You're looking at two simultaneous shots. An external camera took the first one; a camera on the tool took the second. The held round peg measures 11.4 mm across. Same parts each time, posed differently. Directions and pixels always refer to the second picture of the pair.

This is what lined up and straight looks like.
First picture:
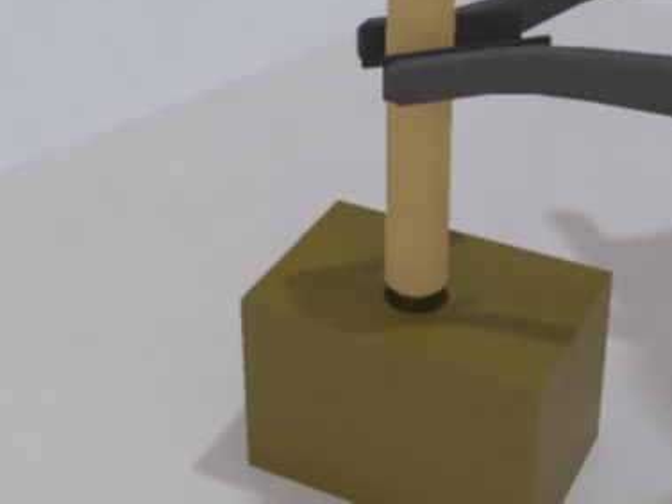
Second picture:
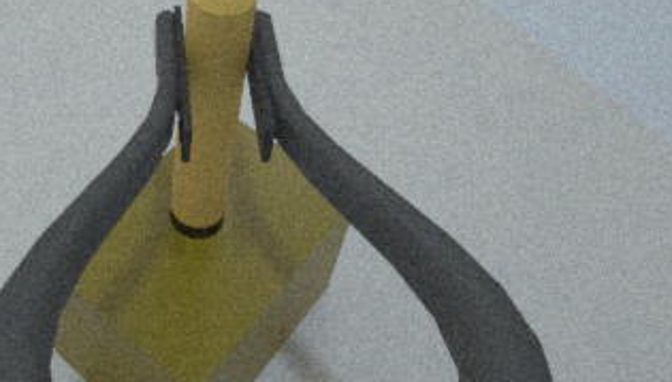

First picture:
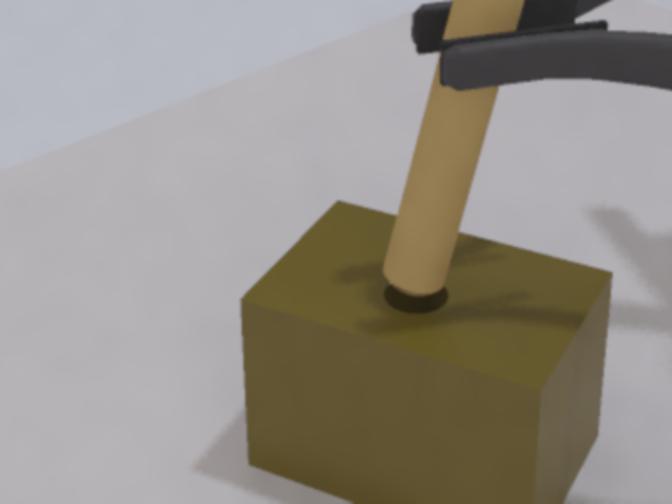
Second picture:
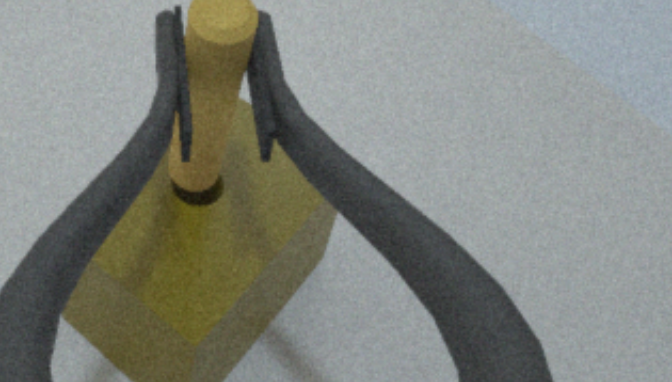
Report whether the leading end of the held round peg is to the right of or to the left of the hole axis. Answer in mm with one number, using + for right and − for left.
-1.3
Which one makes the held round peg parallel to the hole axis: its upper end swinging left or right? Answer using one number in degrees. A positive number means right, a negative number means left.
-2
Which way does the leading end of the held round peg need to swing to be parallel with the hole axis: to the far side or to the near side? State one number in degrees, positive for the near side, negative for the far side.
13
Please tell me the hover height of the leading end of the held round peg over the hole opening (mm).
3.4 mm

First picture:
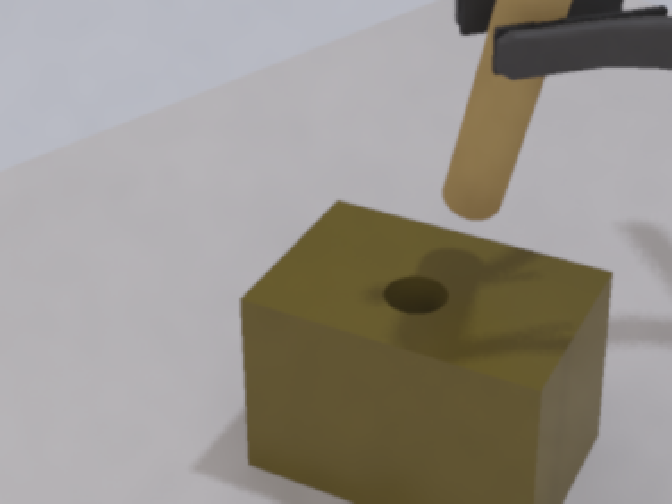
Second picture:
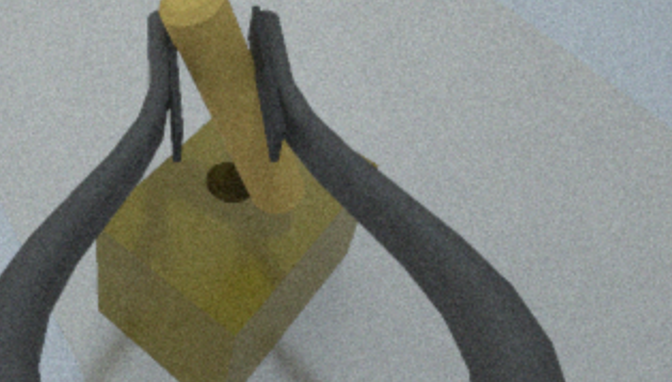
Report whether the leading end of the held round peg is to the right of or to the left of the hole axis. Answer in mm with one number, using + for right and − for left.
11.0
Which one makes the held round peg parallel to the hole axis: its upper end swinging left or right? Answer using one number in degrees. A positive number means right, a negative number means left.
20
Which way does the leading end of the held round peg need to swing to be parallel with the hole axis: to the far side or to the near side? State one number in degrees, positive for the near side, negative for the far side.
9
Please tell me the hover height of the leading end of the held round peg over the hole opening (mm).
13.3 mm

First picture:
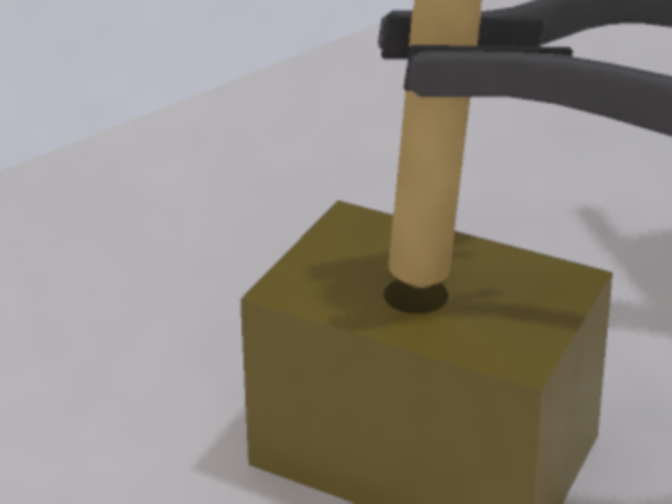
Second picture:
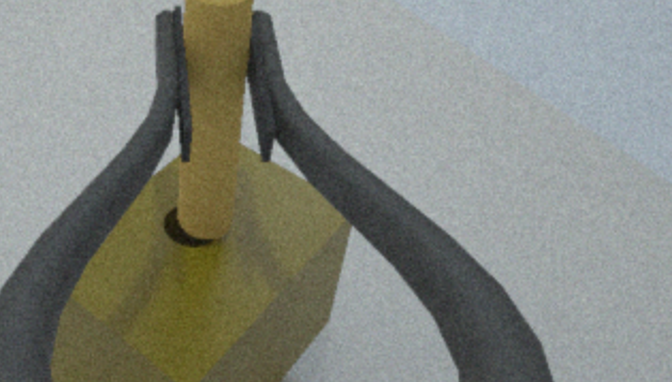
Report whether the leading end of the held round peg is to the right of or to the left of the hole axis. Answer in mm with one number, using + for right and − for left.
2.8
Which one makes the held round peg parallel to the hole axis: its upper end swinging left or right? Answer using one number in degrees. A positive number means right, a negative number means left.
1
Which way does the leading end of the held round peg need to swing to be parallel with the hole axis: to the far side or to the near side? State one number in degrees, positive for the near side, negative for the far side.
4
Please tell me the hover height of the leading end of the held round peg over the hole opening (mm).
2.4 mm
